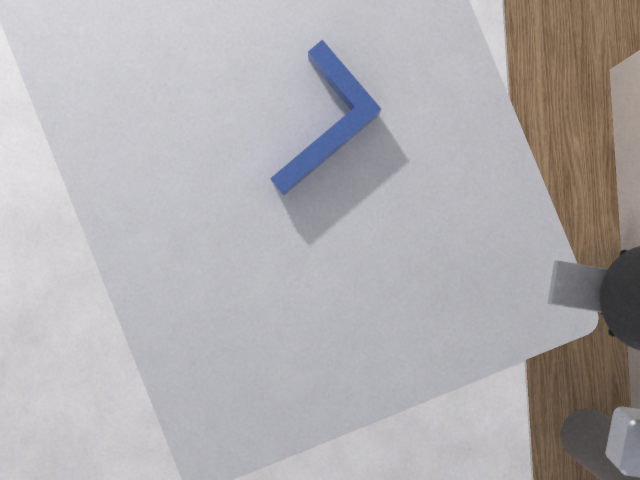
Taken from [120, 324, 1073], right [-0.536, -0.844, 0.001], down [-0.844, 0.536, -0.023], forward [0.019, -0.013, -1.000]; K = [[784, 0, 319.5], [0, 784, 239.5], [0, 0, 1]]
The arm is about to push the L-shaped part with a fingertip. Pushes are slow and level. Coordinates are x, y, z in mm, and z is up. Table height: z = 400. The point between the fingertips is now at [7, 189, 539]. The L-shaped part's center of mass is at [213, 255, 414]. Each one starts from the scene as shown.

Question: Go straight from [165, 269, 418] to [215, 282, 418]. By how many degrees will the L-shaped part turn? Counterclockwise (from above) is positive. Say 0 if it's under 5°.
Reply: -30

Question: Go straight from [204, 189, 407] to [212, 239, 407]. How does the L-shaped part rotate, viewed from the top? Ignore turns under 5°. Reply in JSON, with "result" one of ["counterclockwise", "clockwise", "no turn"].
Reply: {"result": "no turn"}

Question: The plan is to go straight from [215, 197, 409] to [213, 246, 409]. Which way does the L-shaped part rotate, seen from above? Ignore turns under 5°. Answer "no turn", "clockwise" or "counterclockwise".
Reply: no turn

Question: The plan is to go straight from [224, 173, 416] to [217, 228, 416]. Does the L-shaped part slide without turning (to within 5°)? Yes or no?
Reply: Yes
